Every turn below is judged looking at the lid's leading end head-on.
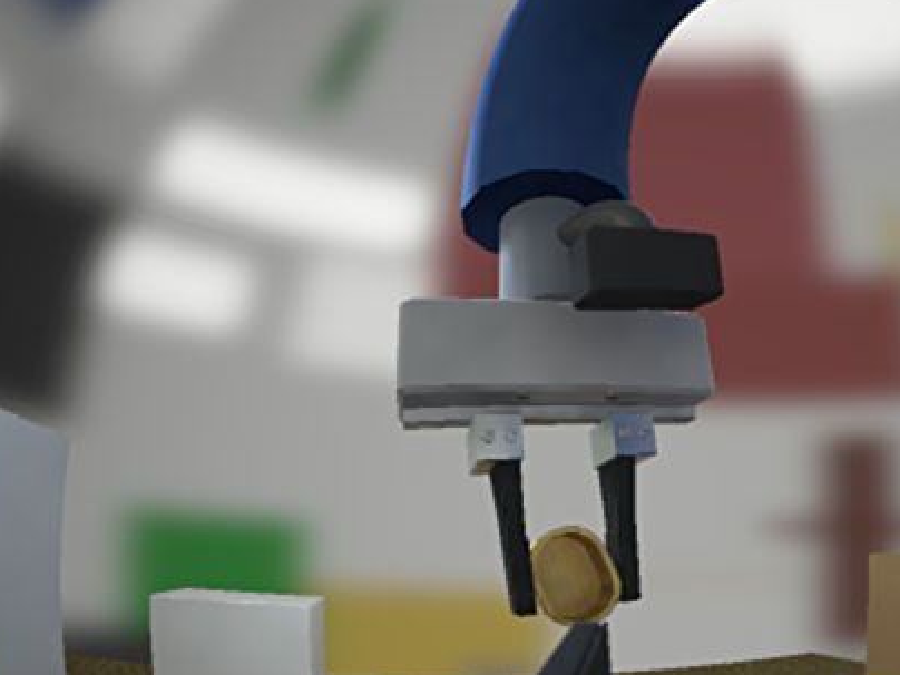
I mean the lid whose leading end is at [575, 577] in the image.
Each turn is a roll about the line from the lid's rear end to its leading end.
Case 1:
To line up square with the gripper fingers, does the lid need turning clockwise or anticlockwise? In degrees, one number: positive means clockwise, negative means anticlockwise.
18.9

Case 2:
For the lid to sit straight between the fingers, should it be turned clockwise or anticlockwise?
Clockwise
